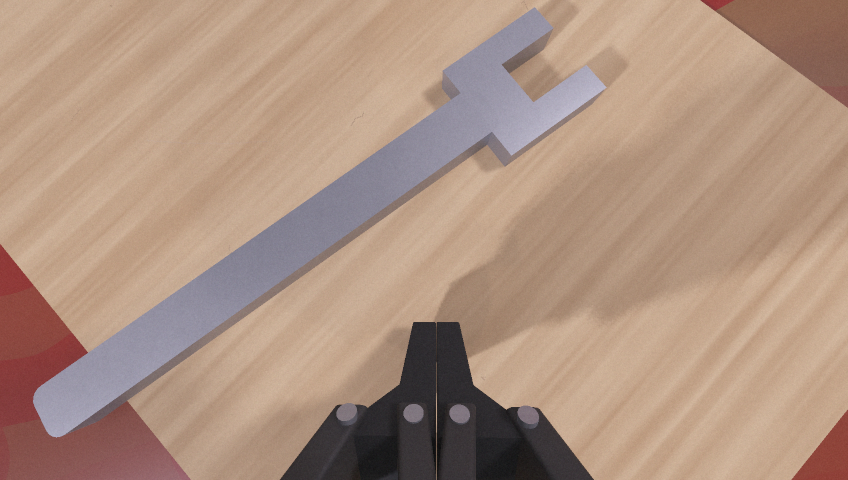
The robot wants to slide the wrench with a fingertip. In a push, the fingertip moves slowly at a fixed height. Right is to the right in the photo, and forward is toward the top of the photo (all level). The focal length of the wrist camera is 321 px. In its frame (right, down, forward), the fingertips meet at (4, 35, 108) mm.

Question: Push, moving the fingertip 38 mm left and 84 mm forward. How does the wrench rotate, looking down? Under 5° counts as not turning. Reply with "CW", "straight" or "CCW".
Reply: CCW

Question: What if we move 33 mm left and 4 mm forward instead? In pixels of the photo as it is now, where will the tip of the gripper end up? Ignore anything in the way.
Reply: (339, 330)

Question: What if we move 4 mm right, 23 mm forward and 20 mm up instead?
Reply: (448, 271)

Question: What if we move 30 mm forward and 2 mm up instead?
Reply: (435, 253)

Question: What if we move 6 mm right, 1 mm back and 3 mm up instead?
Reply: (453, 347)

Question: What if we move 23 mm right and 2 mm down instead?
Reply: (505, 342)
